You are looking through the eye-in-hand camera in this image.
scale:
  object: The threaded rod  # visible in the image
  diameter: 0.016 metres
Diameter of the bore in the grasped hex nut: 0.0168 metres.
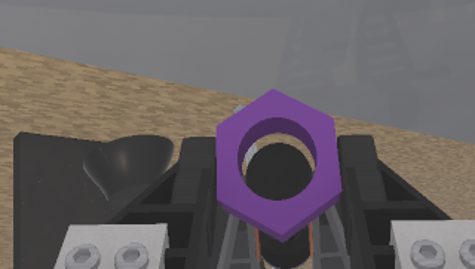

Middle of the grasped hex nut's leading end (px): (278, 170)
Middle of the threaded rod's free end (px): (278, 176)
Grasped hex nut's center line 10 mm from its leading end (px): (277, 161)

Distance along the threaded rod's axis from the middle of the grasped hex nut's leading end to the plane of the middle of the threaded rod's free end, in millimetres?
Hard to tell when looking along the axis: about 0 to 12 mm. A side view would help.
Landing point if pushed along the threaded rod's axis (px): (278, 172)

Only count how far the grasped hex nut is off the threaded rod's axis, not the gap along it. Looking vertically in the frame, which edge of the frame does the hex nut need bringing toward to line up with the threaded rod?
The bottom edge

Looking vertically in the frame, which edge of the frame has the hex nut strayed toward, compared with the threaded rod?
The top edge
